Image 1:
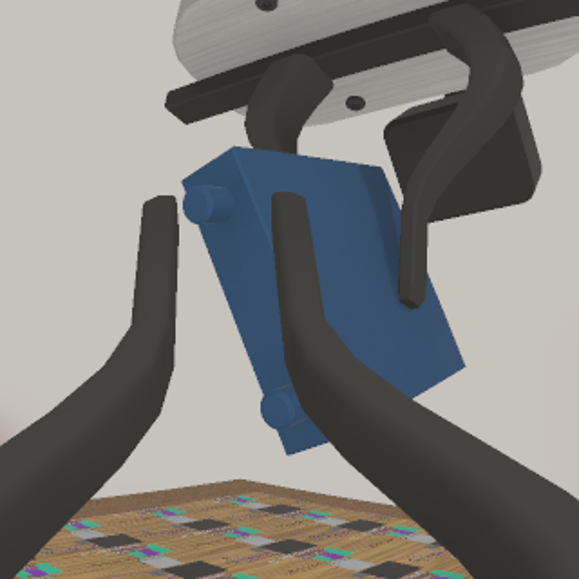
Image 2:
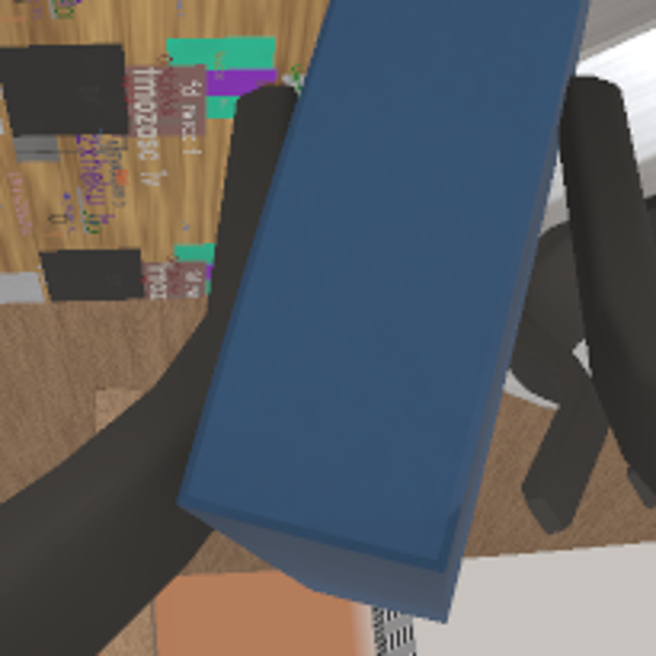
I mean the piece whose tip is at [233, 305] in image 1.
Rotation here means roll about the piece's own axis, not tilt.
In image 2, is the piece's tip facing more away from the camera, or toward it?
away
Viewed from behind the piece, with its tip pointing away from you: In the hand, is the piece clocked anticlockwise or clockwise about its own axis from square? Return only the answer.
clockwise
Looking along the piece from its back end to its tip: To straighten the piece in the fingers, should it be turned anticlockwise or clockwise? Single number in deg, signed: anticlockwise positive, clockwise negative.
16
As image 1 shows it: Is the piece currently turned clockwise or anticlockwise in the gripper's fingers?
anticlockwise
